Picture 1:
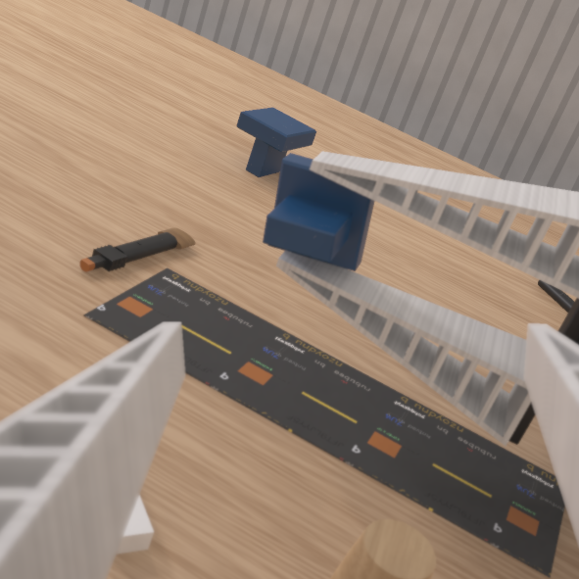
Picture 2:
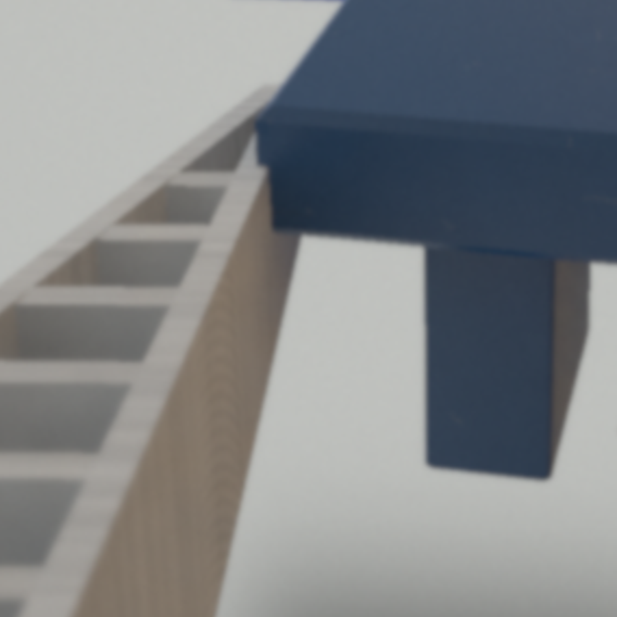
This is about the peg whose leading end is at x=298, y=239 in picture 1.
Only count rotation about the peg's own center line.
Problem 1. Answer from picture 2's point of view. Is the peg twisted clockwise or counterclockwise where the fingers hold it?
Clockwise

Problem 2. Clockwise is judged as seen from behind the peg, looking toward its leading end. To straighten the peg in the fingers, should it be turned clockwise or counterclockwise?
Counterclockwise

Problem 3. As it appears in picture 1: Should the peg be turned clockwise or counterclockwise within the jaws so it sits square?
Clockwise

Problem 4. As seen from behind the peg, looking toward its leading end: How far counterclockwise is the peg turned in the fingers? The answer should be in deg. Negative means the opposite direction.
-9

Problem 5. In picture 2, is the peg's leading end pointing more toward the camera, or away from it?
Away
